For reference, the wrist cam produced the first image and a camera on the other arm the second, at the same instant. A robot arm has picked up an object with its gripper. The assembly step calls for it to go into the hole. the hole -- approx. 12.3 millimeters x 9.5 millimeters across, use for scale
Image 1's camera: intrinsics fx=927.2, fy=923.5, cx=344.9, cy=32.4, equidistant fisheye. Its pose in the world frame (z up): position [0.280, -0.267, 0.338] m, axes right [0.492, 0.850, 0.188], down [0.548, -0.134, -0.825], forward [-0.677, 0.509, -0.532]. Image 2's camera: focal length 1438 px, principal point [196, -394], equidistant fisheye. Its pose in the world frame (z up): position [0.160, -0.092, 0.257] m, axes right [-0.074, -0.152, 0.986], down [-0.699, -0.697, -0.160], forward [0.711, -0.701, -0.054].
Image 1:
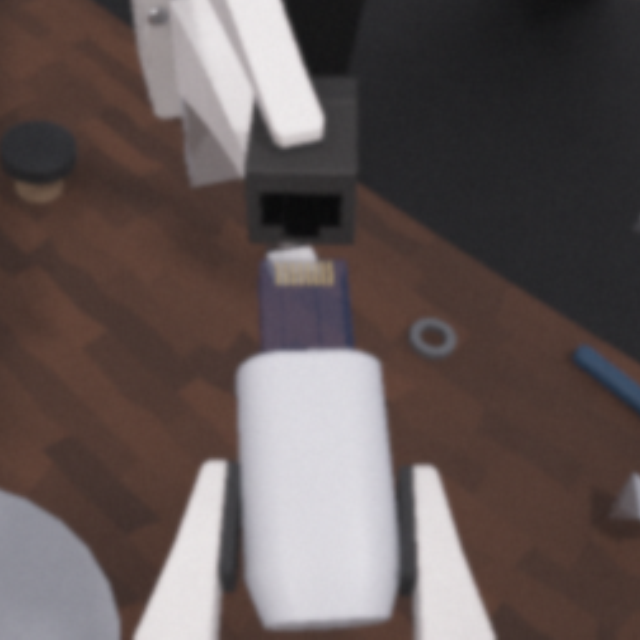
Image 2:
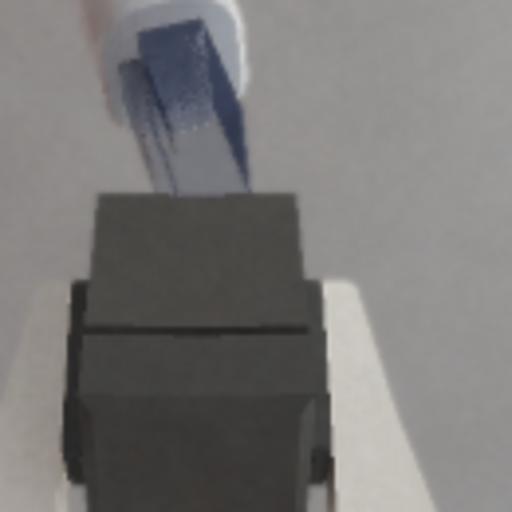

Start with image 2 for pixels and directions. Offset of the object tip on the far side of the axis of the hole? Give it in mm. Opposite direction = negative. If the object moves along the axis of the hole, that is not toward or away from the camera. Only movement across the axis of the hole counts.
-1
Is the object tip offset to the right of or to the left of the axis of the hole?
right
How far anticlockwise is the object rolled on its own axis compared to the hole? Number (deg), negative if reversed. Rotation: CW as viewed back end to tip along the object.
-6
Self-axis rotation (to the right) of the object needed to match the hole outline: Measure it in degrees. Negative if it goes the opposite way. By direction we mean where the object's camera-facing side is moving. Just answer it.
6
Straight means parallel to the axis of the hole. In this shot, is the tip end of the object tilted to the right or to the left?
It's tilted to the right.
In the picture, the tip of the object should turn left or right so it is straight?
left
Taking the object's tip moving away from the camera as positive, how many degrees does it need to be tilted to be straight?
-5°
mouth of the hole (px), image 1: [300, 210]
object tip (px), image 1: [301, 269]
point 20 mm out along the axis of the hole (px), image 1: [295, 314]
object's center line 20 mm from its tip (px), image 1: [310, 406]
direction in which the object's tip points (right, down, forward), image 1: [-0.08, -0.74, 0.67]
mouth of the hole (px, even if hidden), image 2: [196, 266]
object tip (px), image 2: [213, 167]
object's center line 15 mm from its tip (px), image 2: [174, 68]
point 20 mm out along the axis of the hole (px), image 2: [196, 129]
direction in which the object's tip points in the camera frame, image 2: [0.25, 0.33, -0.91]
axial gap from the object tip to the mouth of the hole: 13 mm
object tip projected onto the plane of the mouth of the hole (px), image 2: [215, 261]
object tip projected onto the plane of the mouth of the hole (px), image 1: [304, 203]
